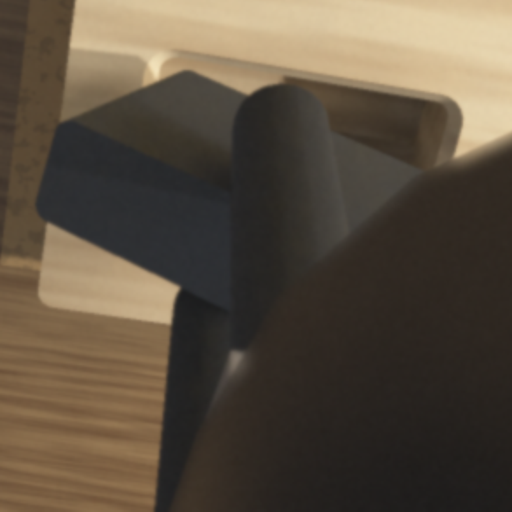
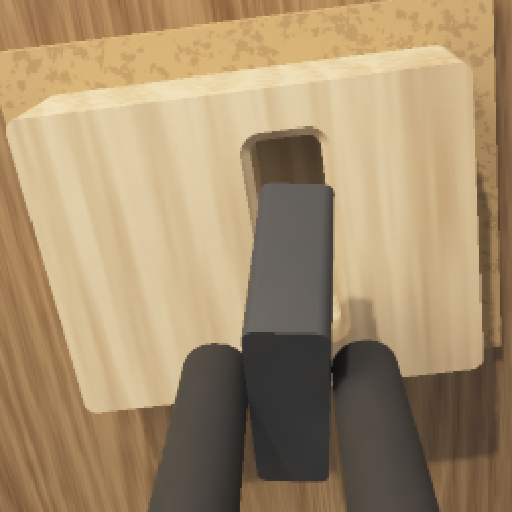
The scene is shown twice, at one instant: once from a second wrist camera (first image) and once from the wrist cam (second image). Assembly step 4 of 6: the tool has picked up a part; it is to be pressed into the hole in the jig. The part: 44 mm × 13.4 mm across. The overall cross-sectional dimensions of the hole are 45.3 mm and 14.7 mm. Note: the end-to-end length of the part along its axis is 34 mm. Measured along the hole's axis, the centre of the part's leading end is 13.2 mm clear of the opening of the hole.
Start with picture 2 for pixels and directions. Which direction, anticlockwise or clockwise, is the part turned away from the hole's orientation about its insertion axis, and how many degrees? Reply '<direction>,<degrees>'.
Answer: clockwise,7
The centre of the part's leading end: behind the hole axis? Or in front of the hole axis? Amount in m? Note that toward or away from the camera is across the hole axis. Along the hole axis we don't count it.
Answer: Behind, 0.0004 m
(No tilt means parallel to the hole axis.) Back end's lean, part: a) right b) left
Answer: b
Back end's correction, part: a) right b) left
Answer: a
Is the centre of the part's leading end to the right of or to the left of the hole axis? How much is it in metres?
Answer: Right, 0.0002 m
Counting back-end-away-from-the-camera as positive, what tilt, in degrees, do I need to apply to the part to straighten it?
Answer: -23 degrees
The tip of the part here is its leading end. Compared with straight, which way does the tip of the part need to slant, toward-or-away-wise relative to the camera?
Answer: Away from the camera
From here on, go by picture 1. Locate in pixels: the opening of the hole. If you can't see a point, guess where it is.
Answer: (299, 128)
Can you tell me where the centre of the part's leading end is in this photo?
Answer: (300, 166)
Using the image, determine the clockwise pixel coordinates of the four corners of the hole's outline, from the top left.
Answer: (160, 58), (454, 108), (431, 193), (146, 147)
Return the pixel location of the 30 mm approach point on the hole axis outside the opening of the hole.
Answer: (310, 223)
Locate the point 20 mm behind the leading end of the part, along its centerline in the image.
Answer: (252, 207)
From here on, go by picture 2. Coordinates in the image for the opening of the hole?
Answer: (298, 243)
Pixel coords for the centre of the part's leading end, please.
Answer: (299, 270)
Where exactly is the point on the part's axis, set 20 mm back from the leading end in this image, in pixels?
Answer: (294, 350)
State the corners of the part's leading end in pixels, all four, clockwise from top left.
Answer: (259, 182), (334, 183), (332, 340), (271, 339)
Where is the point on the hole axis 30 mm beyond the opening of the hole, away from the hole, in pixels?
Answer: (298, 305)
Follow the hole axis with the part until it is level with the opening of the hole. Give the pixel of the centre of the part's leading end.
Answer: (299, 245)
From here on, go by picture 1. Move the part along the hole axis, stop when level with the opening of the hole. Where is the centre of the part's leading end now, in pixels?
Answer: (296, 128)
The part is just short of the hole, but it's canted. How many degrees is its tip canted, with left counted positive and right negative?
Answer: -19°
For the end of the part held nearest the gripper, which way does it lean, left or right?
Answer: left
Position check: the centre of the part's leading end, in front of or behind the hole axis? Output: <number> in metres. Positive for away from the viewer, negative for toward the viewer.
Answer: +0.0001
